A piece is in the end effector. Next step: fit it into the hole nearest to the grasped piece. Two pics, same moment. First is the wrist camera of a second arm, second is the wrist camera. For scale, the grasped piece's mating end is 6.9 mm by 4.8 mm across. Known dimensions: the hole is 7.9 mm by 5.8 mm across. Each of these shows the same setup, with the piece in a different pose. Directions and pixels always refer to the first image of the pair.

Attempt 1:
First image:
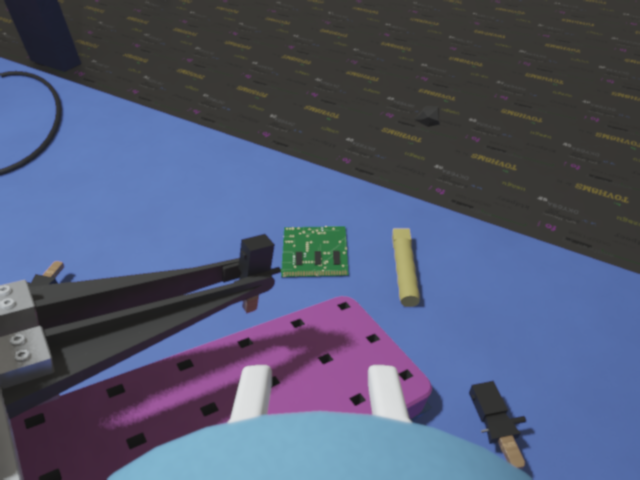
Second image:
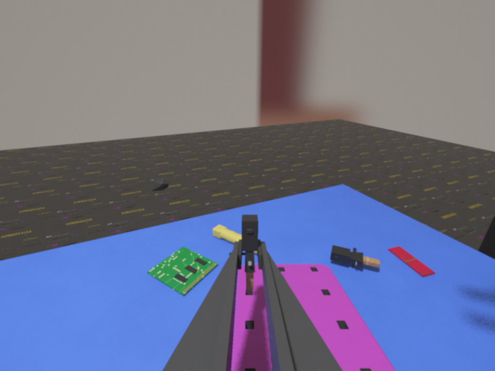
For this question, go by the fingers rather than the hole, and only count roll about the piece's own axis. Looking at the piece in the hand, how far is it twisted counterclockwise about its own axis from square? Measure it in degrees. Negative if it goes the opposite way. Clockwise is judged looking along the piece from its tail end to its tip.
0.0
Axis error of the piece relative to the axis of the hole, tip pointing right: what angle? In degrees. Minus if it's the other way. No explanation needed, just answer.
0.0
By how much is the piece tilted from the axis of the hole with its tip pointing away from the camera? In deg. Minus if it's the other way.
0.0
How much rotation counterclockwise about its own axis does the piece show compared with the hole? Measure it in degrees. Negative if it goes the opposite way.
0.0
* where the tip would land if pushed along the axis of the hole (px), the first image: (245, 342)

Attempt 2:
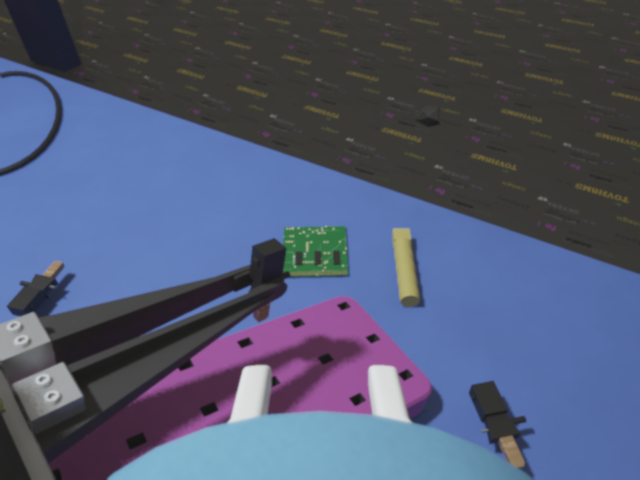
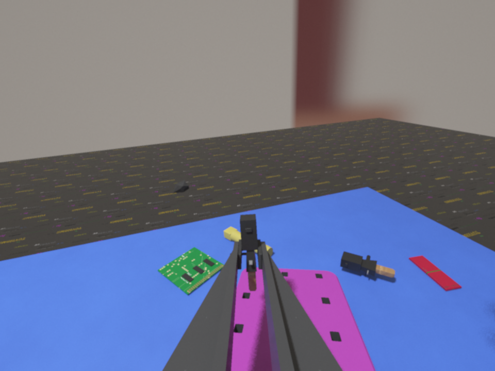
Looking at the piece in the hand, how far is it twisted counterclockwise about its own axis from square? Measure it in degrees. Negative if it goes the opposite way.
-0.1
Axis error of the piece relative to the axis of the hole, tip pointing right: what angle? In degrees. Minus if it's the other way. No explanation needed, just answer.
0.8
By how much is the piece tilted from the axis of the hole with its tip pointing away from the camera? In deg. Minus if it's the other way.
-2.9
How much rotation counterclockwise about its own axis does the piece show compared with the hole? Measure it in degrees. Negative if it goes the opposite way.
7.8
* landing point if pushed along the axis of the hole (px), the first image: (255, 353)

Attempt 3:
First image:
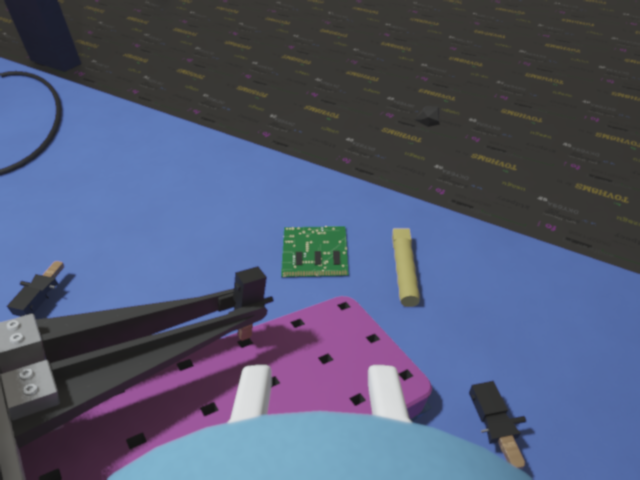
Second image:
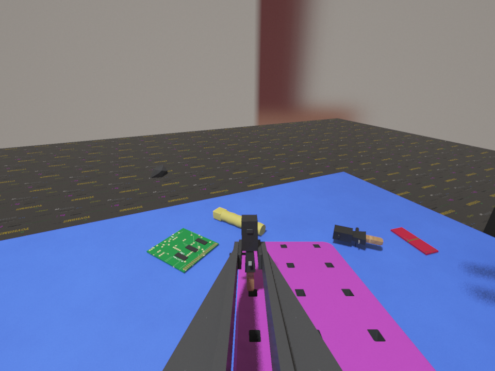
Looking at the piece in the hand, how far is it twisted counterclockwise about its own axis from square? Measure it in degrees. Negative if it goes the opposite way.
0.0
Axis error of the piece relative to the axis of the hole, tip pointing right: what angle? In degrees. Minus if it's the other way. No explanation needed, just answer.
0.5
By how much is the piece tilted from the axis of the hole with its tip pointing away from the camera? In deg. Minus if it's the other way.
-0.7
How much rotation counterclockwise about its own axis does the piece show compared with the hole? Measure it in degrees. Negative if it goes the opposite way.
-0.4
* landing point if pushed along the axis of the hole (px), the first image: (243, 340)

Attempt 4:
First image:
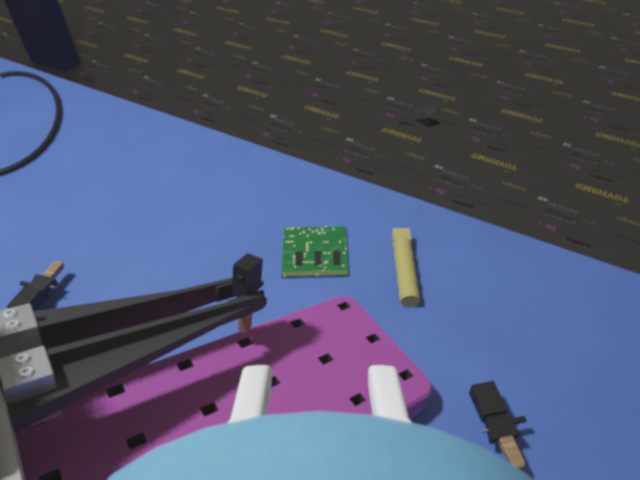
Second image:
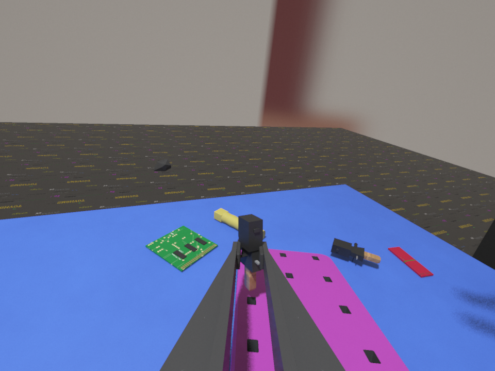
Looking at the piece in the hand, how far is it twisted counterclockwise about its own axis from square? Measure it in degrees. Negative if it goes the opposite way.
28.8
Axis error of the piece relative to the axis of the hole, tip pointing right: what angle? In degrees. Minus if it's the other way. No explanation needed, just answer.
3.2
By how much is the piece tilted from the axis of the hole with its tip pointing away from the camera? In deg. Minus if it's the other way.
-5.1
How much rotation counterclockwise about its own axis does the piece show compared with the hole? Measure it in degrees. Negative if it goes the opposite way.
28.8
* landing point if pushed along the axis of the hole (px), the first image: (243, 340)

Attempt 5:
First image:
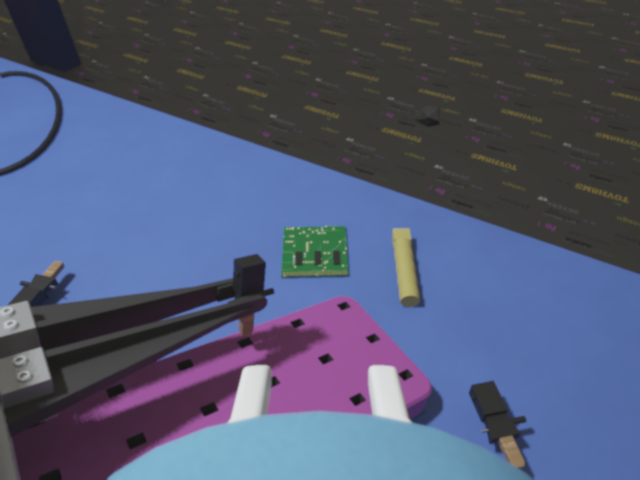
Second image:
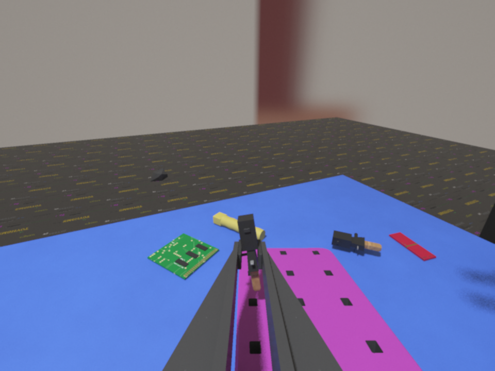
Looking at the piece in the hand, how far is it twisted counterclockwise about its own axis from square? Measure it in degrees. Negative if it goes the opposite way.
-0.2
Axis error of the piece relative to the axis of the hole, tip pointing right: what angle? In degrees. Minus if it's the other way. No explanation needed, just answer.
3.0
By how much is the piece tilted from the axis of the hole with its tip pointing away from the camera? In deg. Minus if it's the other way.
-8.8
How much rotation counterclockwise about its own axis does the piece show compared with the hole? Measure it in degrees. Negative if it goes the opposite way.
-0.5
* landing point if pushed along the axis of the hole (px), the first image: (243, 347)

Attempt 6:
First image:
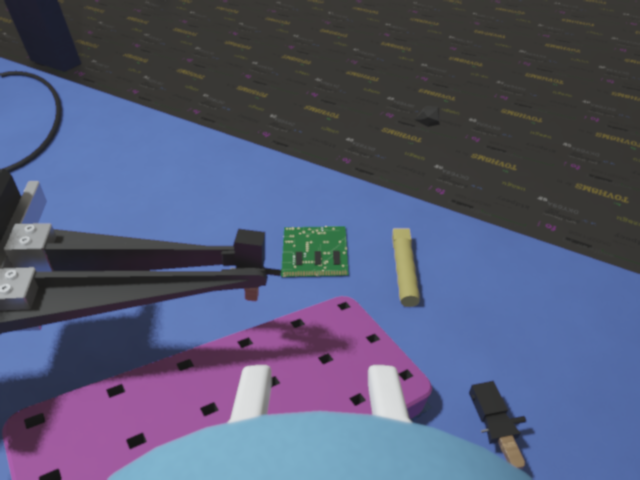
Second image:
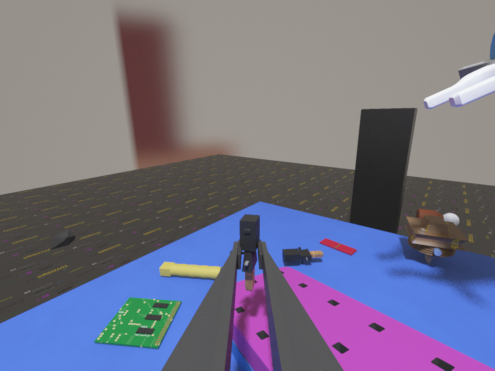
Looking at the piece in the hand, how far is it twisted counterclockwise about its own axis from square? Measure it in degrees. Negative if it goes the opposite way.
-12.9
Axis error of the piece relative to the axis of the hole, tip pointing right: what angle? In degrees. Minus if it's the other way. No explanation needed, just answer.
5.9
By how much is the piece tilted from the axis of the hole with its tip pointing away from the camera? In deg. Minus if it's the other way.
7.9
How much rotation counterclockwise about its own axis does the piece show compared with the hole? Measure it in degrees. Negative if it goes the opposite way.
-39.3
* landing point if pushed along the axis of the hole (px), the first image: (247, 337)
